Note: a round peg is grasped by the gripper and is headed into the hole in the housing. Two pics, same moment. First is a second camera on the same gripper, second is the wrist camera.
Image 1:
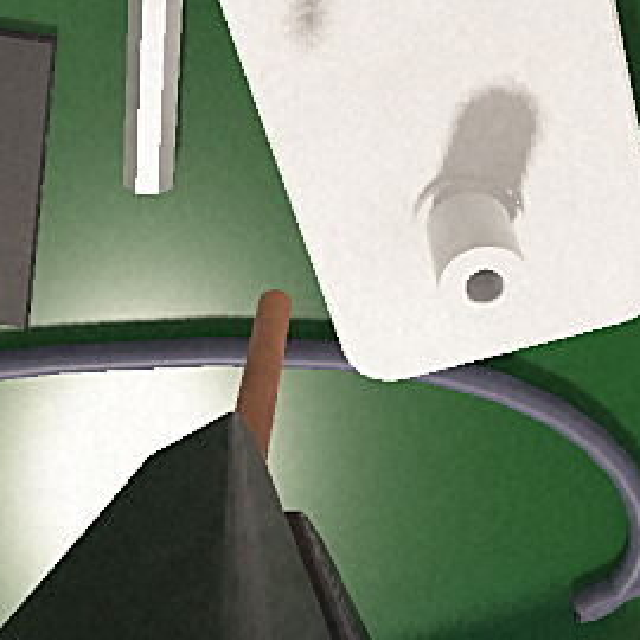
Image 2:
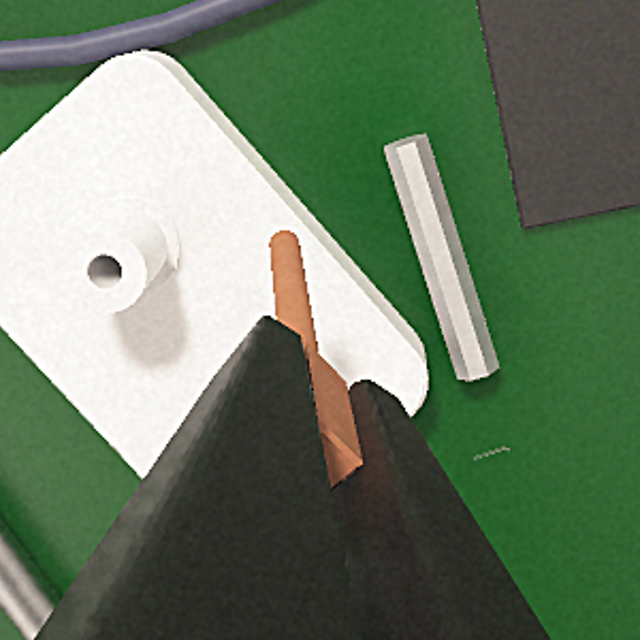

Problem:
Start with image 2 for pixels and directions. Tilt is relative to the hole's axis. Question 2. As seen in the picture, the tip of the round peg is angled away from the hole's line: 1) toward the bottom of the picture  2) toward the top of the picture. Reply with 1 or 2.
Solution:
2

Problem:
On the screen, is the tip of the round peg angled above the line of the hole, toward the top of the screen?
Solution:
Yes

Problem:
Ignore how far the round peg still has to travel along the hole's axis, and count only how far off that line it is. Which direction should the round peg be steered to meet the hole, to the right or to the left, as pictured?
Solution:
It should be steered to the left.

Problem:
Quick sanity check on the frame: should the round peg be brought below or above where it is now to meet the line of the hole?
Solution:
Below

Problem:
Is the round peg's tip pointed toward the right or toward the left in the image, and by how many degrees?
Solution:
Toward the left, 7.6°
